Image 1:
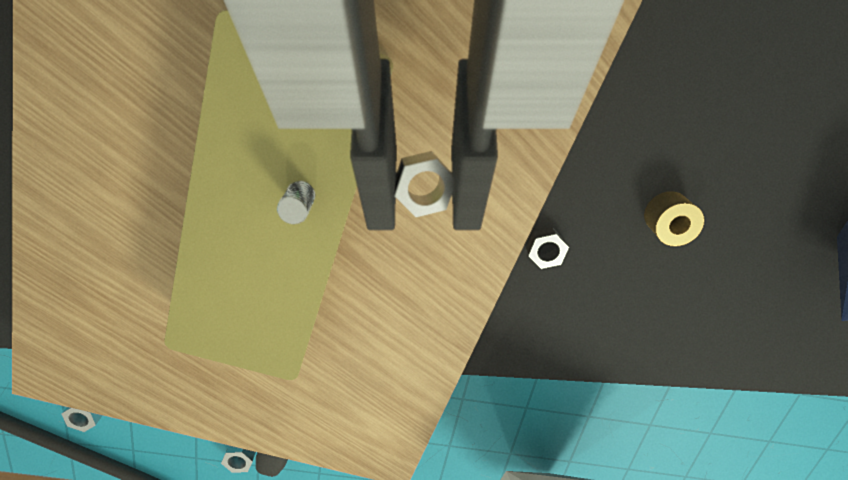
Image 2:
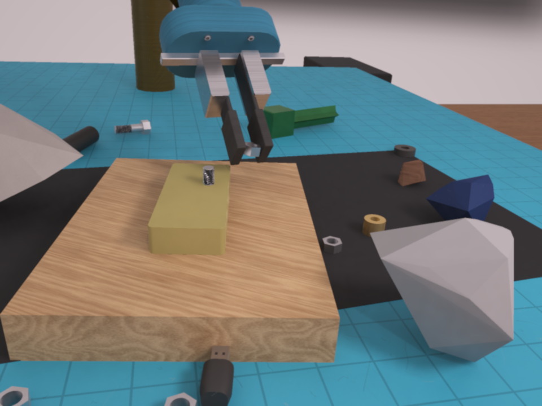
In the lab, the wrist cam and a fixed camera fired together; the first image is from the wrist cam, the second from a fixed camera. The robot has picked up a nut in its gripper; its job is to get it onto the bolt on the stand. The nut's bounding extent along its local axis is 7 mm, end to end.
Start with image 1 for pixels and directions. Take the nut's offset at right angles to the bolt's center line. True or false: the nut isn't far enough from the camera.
True
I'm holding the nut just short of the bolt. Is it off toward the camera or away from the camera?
It's off toward the camera.
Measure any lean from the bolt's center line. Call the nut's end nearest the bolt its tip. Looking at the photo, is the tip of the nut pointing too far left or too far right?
It's pointing too far left.
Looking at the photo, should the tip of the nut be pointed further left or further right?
It should be pointed further right.
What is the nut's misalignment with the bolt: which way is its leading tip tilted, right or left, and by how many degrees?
Left, 8.9 degrees
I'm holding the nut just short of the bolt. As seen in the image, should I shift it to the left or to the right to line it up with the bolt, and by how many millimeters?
To the left, 28.1 mm
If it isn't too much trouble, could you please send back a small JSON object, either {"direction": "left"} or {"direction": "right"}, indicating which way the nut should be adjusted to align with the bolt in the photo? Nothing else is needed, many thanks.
{"direction": "left"}
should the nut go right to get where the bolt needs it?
no
